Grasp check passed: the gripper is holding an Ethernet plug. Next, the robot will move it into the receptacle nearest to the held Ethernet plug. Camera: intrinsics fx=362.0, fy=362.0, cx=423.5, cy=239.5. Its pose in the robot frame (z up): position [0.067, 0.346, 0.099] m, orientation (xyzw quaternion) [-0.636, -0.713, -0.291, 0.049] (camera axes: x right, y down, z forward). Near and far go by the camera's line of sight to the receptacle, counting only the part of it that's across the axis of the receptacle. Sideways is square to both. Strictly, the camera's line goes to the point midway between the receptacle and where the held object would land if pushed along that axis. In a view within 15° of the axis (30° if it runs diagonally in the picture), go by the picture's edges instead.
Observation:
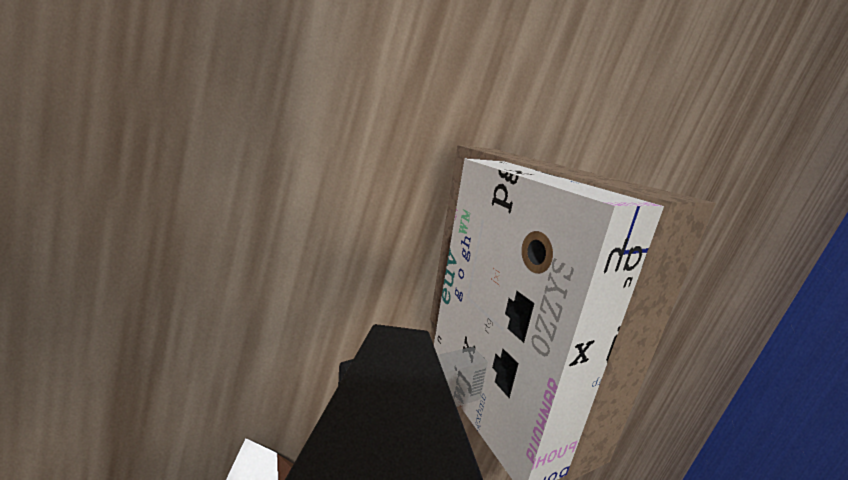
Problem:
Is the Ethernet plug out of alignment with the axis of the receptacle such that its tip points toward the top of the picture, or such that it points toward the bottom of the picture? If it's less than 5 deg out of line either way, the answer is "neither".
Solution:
neither

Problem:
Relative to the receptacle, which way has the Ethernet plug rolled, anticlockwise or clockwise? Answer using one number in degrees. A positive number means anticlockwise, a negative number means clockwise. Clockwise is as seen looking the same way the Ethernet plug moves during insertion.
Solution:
2.2

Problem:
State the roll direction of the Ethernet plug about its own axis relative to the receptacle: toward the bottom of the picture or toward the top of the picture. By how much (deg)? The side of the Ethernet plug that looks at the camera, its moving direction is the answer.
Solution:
up, 2.2 deg

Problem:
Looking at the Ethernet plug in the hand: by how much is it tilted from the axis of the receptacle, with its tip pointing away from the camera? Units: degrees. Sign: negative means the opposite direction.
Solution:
0.9

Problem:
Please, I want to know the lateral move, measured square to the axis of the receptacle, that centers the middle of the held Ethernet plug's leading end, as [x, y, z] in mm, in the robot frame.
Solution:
[2.3, 0.2, 0.4]
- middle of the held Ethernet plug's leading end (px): (477, 372)

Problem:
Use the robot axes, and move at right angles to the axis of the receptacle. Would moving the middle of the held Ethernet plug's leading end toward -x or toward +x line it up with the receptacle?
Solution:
+x
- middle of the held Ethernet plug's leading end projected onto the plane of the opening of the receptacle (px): (506, 365)
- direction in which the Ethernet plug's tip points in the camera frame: [0.88, -0.05, 0.48]
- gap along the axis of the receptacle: 9.8 mm
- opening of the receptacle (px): (506, 373)
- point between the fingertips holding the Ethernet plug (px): (393, 378)

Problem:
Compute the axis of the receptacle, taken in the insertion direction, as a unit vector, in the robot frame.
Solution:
[-0.06, 1.00, 0.00]
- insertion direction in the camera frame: [0.89, -0.04, 0.46]
